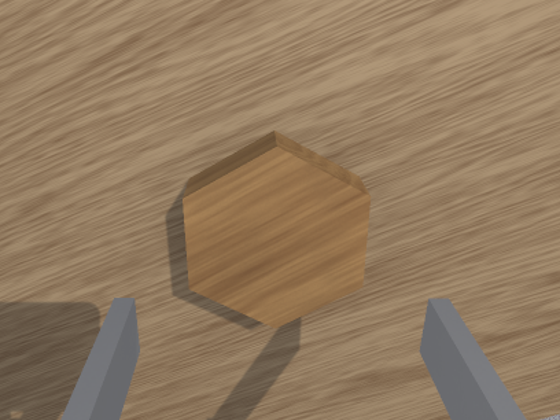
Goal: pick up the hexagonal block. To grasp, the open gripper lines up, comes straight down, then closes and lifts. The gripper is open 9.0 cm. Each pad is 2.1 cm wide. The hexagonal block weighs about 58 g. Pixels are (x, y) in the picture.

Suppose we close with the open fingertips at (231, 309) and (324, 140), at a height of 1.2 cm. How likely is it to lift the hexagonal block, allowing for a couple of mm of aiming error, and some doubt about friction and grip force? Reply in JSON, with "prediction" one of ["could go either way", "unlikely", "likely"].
{"prediction": "likely"}
